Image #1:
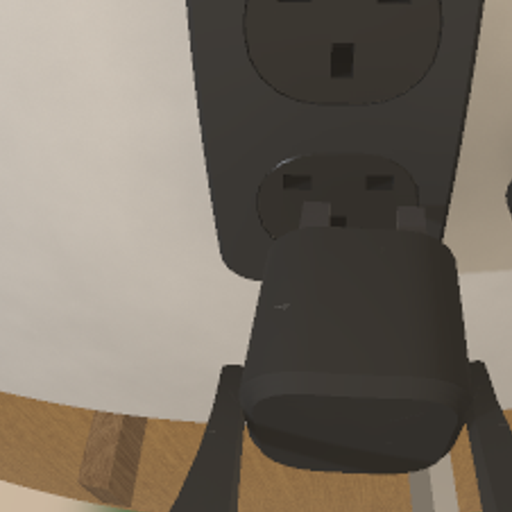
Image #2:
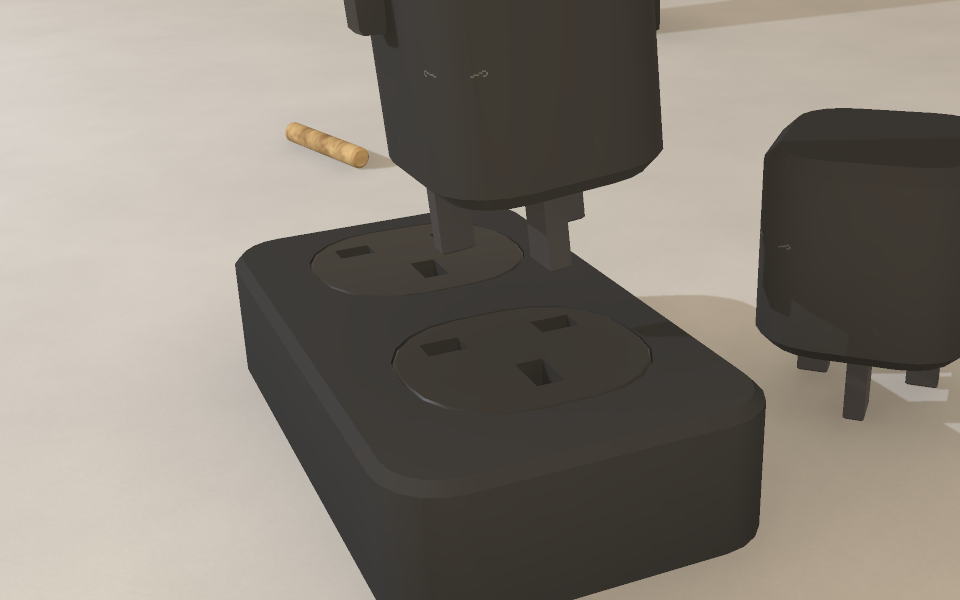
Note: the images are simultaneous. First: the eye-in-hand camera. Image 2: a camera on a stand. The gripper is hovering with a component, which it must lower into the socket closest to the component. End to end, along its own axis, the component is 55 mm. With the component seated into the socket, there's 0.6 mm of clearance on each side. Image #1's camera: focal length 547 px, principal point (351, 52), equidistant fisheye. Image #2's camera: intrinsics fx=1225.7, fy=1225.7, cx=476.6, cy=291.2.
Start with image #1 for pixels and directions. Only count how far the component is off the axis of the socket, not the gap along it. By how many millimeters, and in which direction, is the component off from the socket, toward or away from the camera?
5.7 mm toward the camera
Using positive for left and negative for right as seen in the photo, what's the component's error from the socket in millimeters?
-5.8 mm
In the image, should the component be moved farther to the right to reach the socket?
No
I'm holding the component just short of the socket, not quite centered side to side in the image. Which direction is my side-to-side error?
Rightward.
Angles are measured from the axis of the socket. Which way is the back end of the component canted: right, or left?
It's canted left.
